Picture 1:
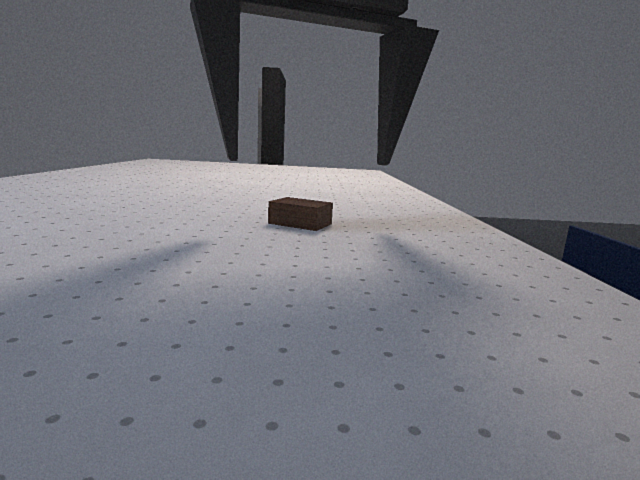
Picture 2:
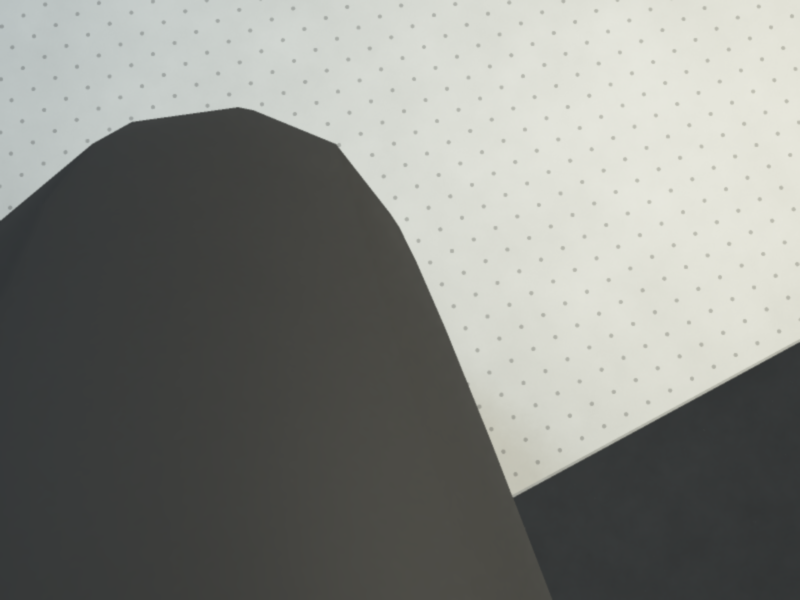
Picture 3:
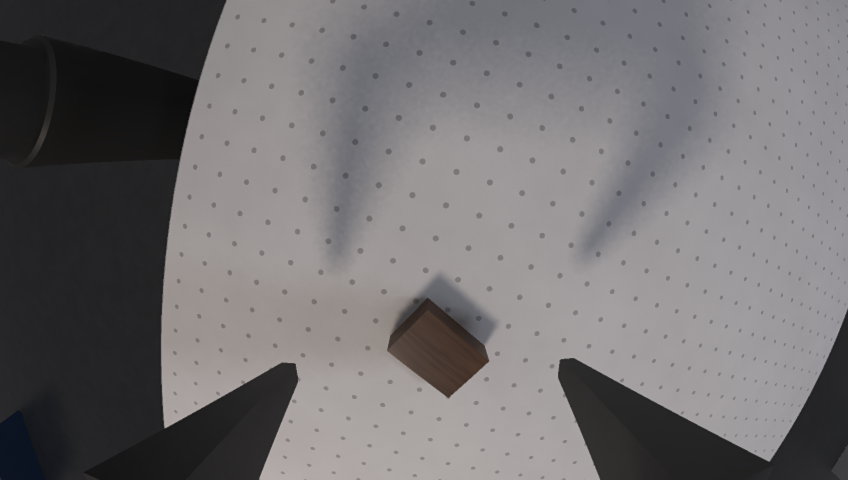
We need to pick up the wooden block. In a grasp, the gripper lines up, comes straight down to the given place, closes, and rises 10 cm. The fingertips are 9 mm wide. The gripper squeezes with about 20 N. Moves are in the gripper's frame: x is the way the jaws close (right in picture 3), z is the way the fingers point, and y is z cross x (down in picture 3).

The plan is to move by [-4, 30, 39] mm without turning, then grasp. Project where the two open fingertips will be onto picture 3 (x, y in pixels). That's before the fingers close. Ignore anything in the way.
[320, 383] and [522, 381]

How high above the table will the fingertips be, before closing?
6 mm

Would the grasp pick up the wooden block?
No
